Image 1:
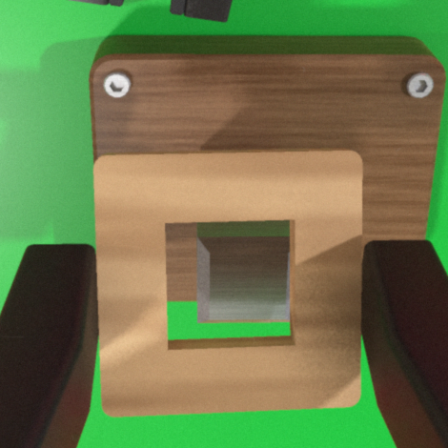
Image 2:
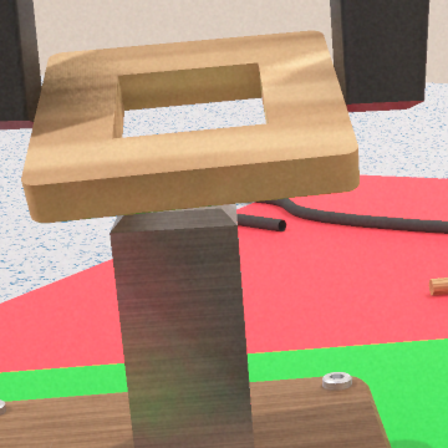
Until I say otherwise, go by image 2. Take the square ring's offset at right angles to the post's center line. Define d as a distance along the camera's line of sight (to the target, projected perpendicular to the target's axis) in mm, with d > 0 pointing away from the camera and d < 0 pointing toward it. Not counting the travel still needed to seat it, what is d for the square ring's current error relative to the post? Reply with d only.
-8.2
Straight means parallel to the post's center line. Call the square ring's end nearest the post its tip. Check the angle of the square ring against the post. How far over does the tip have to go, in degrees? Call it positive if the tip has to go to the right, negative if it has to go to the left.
-3°
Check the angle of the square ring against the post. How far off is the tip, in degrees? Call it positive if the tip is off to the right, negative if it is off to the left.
+3°
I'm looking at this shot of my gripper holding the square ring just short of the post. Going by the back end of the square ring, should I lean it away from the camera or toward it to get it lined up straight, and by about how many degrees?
Away from the camera, 18°
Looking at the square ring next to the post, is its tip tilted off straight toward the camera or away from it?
Its tip is tilted off away from the camera.
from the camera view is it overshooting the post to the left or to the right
to the right
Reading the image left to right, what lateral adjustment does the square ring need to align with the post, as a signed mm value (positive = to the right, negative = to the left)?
-3.4 mm
